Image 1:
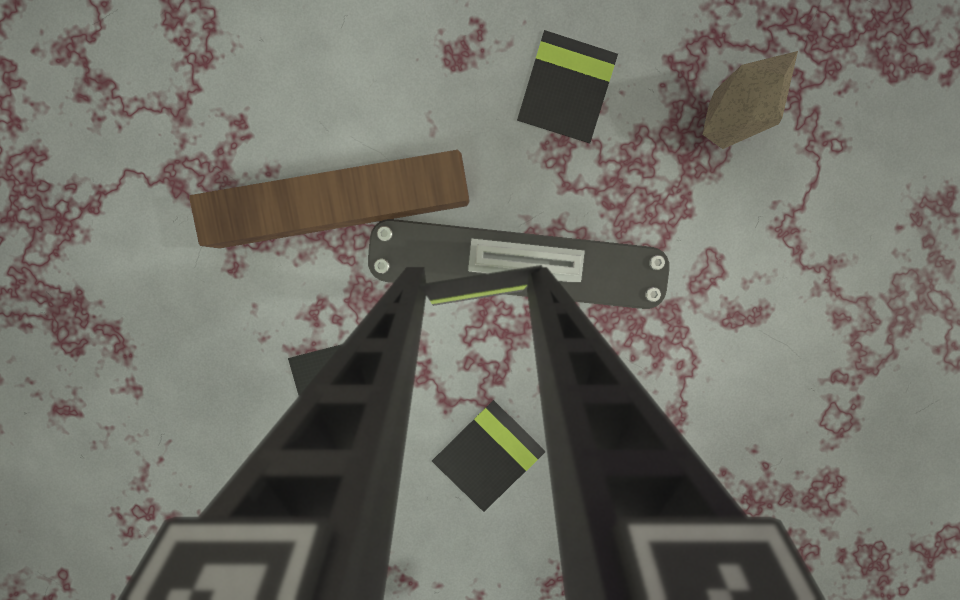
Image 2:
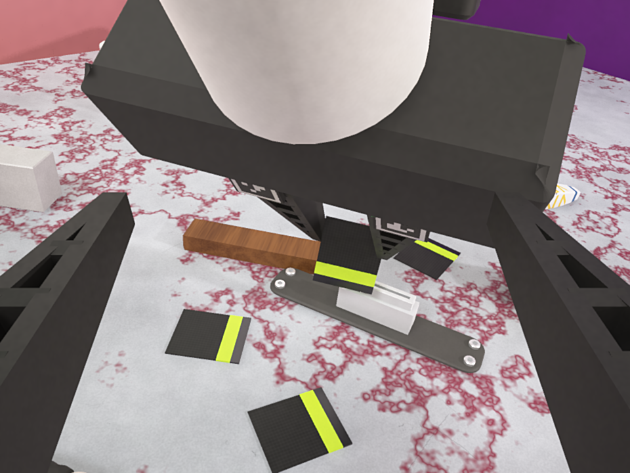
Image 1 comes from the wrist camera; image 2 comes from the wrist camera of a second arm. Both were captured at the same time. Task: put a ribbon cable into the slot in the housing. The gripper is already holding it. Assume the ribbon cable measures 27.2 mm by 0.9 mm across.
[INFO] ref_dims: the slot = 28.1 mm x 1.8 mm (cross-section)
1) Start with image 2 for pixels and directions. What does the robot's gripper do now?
Tilt the ribbon cable's rear end 3° left and 11° closer to the camera, pivoting on its leading end. Twist it 15° clockwise, as seen from its rear end. Shift the ribbon cable 17.3 mm right and 9.1 mm farther from the camera. Then guide it straight in.

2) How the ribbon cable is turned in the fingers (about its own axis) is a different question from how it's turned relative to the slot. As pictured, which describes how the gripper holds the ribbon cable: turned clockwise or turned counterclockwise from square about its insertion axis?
It's held turned counterclockwise from square.

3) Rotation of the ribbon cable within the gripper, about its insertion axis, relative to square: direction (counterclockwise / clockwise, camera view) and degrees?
counterclockwise, 10°
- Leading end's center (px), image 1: (477, 297)
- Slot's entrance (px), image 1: (528, 259)
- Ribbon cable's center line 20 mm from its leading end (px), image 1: (479, 285)
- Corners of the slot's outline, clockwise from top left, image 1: (483, 251), (574, 261), (573, 267), (482, 257)
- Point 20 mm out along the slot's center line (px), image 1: (539, 255)
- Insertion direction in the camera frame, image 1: [-0.01, -0.05, 1.00]
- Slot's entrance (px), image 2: (381, 286)
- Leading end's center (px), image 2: (342, 287)
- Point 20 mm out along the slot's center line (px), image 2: (388, 252)
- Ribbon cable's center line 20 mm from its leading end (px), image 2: (351, 248)
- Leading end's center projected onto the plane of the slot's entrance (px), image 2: (341, 291)
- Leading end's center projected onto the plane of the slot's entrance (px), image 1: (477, 296)

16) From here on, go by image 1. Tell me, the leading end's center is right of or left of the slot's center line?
Left

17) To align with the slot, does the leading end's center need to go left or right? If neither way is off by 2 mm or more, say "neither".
Right
